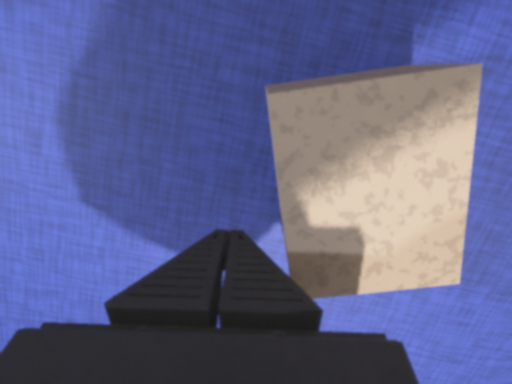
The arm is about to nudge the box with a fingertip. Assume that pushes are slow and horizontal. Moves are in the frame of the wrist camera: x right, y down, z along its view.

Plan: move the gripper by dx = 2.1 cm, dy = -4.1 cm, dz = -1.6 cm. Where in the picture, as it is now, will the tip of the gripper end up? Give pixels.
[283, 129]

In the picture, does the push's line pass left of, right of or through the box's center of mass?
Left of it

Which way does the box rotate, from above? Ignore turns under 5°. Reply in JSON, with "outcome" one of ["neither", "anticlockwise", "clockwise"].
{"outcome": "clockwise"}

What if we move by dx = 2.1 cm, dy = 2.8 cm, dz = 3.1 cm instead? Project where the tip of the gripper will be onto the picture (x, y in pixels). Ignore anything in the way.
[275, 283]

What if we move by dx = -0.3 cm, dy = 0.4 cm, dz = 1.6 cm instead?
[225, 240]
